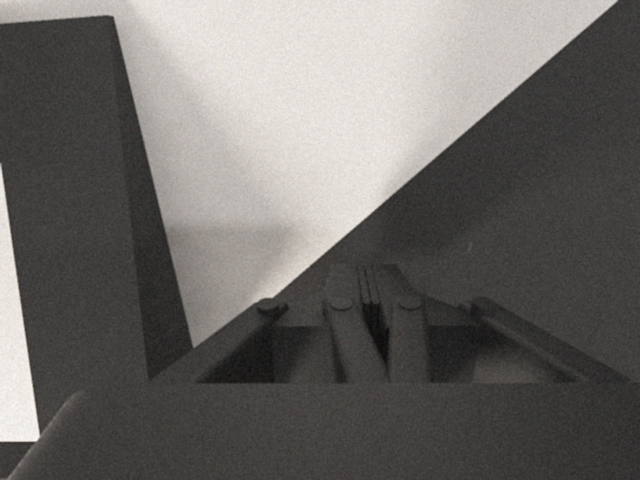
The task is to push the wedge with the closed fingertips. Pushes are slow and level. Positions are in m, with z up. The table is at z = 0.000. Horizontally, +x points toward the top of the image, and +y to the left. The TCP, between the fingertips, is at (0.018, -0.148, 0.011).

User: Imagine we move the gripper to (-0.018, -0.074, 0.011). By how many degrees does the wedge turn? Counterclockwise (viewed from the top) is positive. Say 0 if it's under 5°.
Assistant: -49

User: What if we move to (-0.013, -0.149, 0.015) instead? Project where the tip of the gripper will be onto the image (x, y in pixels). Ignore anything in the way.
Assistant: (363, 395)

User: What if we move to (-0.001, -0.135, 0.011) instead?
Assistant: (317, 354)
